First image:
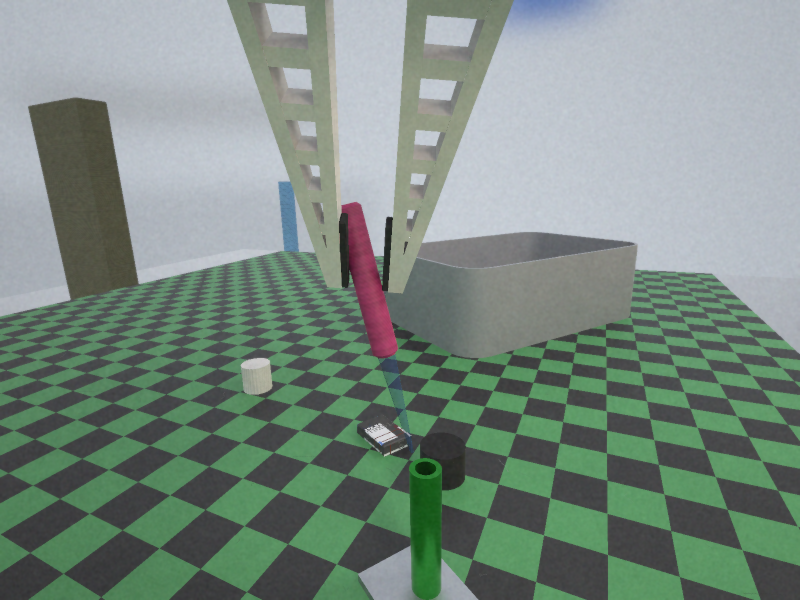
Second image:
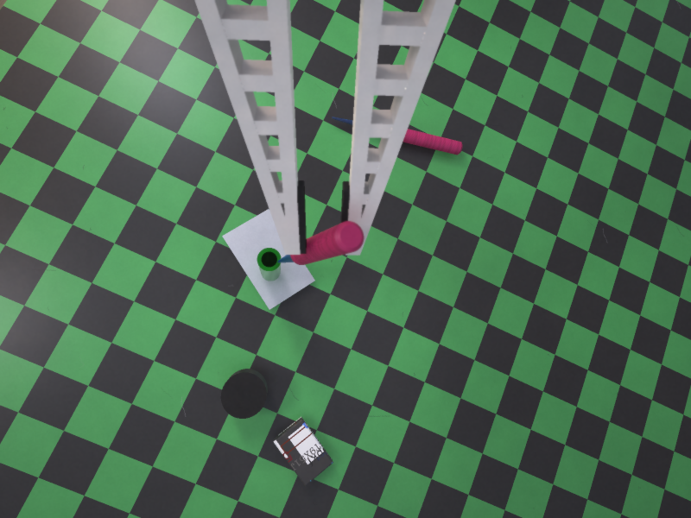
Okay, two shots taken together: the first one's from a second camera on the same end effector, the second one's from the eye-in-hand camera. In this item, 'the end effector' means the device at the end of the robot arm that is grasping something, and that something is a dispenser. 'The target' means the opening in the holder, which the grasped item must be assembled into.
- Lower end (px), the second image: (278, 261)
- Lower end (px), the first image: (412, 452)
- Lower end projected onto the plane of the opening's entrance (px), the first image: (412, 465)
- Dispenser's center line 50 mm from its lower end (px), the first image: (369, 292)
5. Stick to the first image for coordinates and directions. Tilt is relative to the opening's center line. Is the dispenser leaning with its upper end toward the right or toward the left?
Its upper end is leaning toward the left.
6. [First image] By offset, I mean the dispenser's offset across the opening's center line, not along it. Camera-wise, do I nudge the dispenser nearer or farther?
nearer
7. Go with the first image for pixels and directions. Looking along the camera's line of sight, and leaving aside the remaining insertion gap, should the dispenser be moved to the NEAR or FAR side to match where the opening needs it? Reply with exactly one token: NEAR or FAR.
NEAR
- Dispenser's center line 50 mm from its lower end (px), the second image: (318, 247)
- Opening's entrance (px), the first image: (425, 468)
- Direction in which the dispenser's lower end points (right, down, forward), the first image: [0.24, 0.95, 0.19]
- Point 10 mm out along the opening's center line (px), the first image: (425, 438)
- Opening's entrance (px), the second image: (269, 259)
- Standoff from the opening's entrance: 4 mm
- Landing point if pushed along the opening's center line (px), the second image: (278, 263)
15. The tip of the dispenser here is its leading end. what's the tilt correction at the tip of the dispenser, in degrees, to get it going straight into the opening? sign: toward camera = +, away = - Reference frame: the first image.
-2°
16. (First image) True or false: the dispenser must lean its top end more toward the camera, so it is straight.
True
